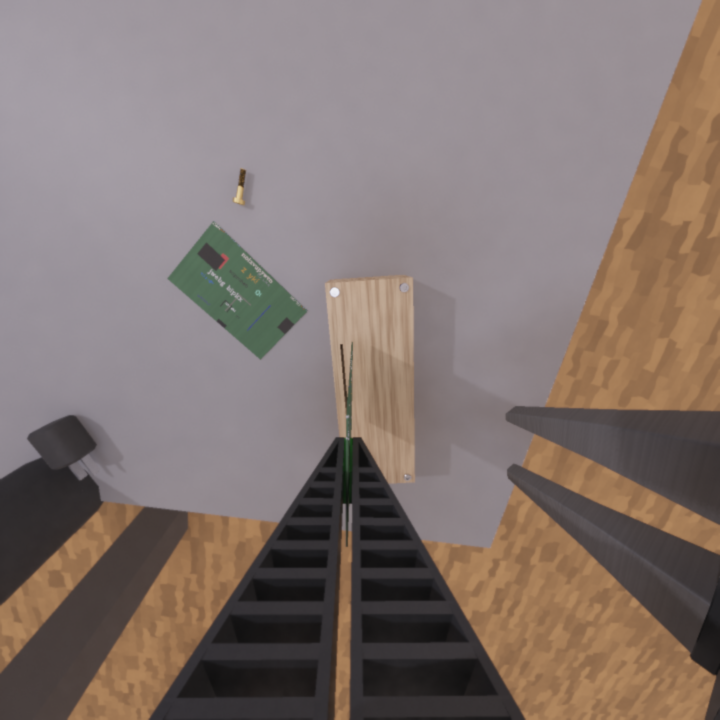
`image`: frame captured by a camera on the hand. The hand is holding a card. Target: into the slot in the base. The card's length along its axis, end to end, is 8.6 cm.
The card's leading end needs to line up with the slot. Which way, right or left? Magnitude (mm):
left, 4.5 mm
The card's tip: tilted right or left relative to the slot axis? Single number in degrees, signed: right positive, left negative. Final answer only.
0
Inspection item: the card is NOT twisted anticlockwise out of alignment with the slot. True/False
True
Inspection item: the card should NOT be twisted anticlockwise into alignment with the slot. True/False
False
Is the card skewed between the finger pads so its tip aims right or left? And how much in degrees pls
0 degrees
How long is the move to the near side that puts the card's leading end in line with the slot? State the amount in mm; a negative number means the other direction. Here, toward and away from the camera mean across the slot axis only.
-5.6
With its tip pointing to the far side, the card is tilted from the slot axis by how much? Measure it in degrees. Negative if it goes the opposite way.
0
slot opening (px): x=344, y=384
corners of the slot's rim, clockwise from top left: x=339, y=344, x=342, y=344, x=349, y=420, x=346, y=420
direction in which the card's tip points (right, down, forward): [-0.01, -0.29, 0.96]
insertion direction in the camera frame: [-0.01, -0.29, 0.96]
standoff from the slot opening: 11.4 mm
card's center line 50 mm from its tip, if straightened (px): x=349, y=428
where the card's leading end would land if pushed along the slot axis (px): x=352, y=376
